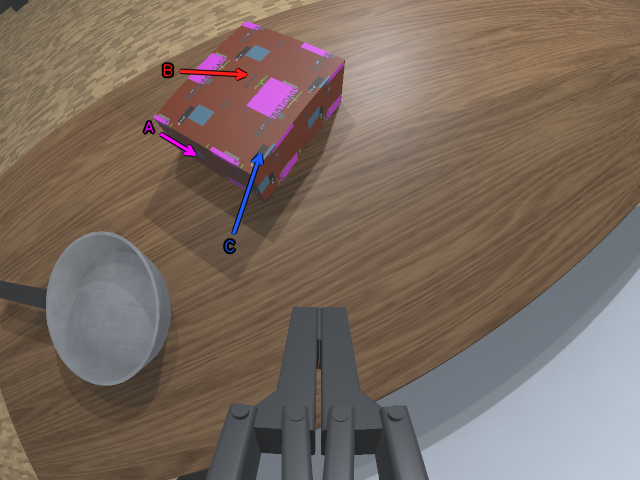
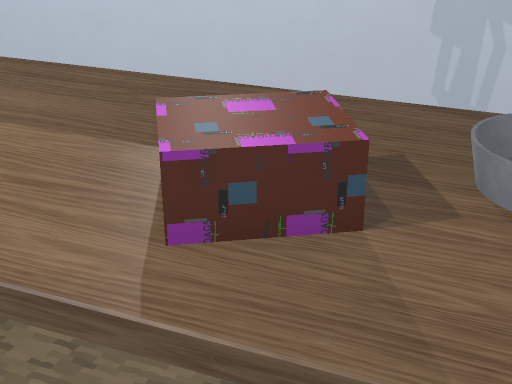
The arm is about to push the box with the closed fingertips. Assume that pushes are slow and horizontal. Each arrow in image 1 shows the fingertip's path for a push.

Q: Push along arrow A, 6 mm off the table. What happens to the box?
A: It slides, and turns counterclockwise by about 20° (seen from above).
